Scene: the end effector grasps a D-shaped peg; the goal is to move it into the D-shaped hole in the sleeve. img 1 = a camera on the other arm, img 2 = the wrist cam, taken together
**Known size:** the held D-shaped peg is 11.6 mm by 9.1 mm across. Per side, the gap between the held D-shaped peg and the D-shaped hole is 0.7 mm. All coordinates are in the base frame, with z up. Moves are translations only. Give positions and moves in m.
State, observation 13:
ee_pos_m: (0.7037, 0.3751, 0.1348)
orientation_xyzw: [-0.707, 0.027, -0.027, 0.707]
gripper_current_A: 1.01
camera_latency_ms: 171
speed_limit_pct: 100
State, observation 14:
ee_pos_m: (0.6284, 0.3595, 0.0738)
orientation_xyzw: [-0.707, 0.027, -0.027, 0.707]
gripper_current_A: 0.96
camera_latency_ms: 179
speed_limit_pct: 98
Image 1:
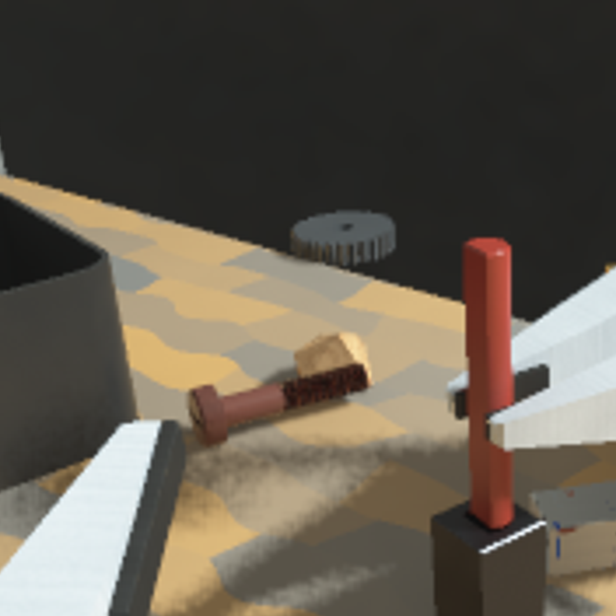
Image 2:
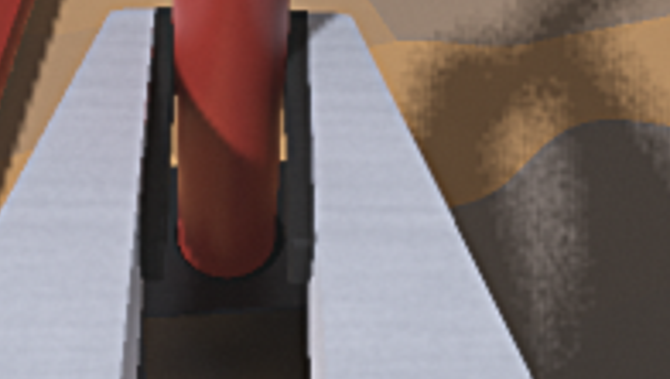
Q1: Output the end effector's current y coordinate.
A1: 0.3595 m
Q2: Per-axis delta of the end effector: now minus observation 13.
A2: (-0.0753, -0.0156, -0.0610)
